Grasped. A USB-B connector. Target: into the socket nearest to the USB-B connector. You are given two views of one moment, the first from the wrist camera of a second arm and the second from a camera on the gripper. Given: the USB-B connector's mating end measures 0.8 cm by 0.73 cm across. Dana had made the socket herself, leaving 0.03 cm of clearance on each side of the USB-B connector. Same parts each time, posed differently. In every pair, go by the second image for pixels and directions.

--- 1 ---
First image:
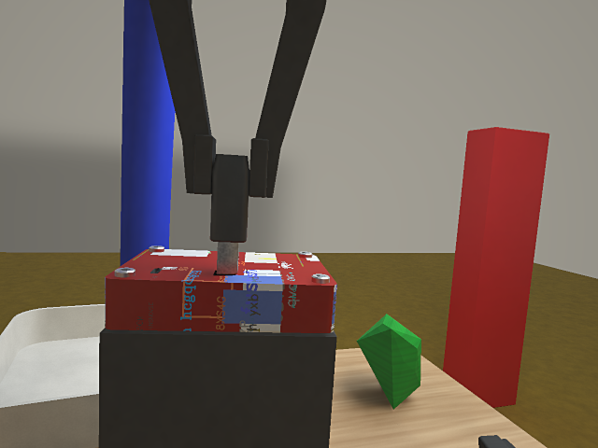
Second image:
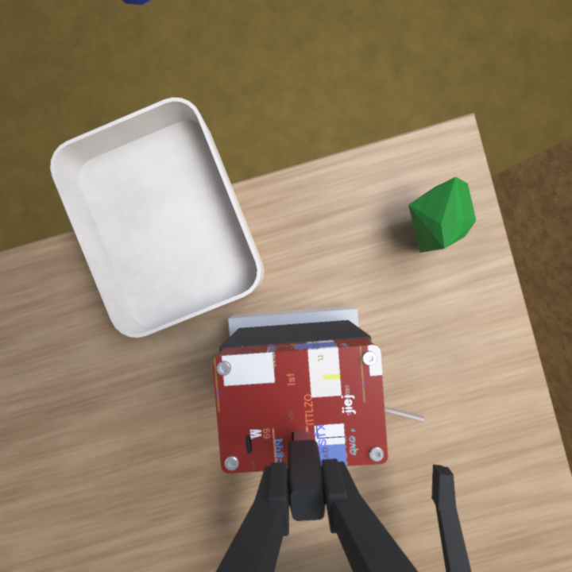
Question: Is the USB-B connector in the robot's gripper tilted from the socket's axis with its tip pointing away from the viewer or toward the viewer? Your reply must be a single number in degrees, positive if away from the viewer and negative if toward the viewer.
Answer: 0
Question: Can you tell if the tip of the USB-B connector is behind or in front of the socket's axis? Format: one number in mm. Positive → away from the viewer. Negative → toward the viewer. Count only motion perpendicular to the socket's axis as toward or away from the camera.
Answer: -1.0
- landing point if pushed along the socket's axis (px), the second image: [302, 438]

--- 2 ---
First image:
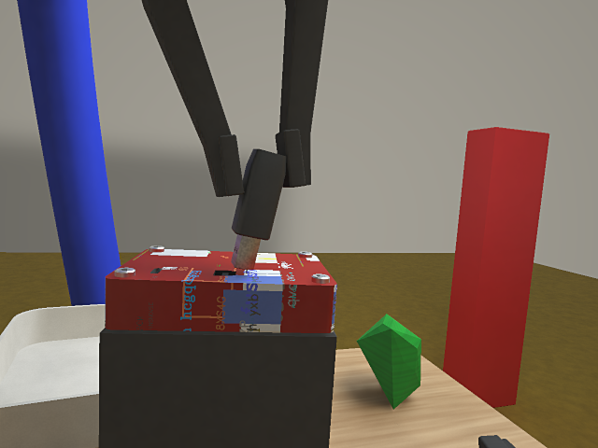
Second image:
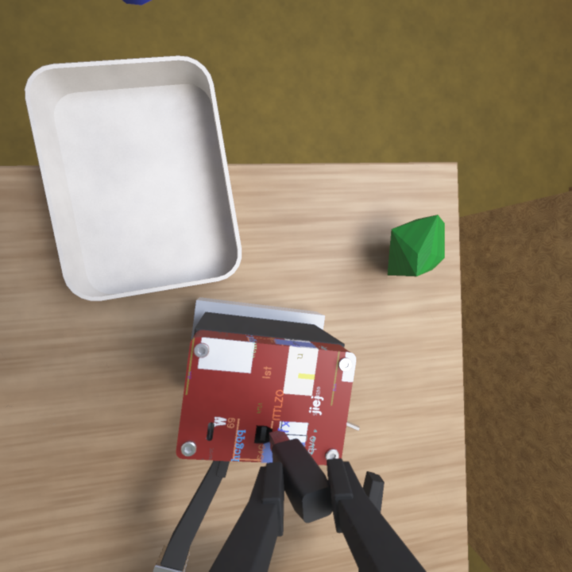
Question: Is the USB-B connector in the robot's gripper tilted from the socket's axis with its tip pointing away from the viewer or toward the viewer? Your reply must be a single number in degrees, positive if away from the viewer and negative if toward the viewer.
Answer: -3
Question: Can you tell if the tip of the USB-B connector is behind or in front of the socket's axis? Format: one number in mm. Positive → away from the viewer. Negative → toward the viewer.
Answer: 2.4
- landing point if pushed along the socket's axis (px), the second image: [276, 436]

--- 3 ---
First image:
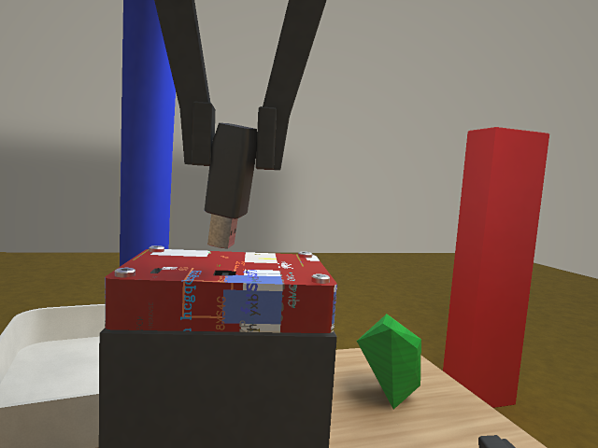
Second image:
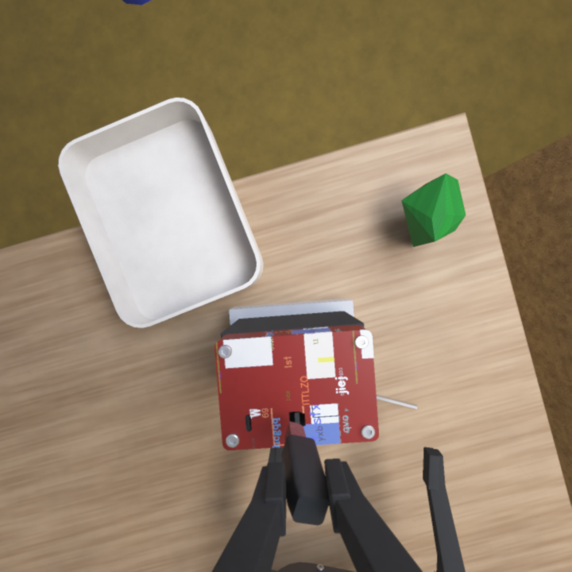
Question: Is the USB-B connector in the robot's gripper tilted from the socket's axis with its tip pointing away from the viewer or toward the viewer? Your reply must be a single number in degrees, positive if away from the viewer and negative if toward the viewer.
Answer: -9
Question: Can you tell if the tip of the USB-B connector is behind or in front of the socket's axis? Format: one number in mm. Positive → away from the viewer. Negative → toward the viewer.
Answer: 0.1
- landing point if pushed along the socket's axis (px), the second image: [294, 420]
